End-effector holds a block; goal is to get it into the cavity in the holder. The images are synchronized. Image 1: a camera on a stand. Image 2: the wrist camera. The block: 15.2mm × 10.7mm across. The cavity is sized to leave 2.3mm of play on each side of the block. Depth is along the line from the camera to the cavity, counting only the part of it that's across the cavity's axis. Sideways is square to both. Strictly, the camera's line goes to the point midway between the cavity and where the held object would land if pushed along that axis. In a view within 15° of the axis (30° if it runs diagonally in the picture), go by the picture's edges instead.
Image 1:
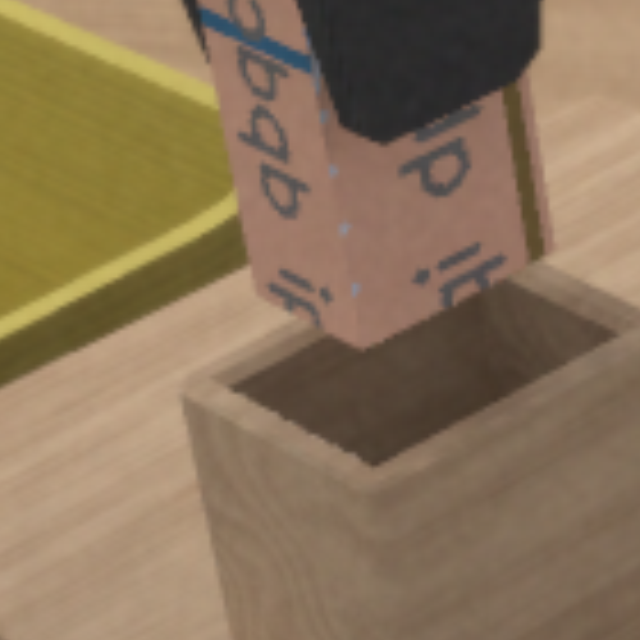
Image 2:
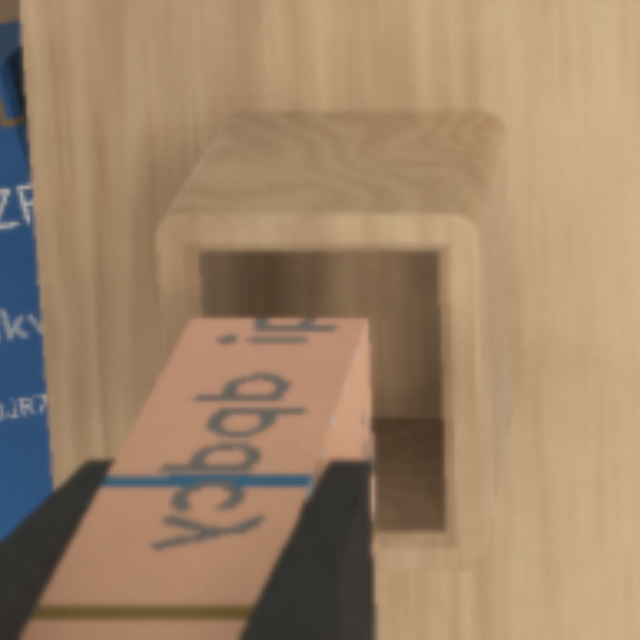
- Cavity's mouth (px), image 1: (424, 351)
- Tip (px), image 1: (406, 274)
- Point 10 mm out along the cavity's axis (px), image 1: (400, 215)
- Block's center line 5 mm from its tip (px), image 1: (394, 205)
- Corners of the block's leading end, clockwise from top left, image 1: (255, 296), (448, 200), (556, 252), (362, 352)
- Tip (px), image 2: (285, 433)
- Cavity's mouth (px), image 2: (322, 398)
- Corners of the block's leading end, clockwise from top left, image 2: (191, 318), (368, 317), (376, 545), (203, 545)
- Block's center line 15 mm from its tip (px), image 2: (233, 565)
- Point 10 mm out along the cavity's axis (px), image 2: (293, 476)
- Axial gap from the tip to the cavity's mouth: 7 mm
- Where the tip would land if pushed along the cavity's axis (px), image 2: (304, 383)
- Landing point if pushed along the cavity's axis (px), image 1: (422, 364)
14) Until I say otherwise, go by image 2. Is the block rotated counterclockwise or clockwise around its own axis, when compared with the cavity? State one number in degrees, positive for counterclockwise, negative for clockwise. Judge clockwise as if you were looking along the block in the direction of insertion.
0.0
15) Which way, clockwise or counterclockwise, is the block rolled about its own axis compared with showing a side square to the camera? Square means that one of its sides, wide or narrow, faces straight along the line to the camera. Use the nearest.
Counterclockwise
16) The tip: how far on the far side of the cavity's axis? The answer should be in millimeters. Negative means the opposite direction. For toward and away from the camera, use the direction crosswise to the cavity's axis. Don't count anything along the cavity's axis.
-1
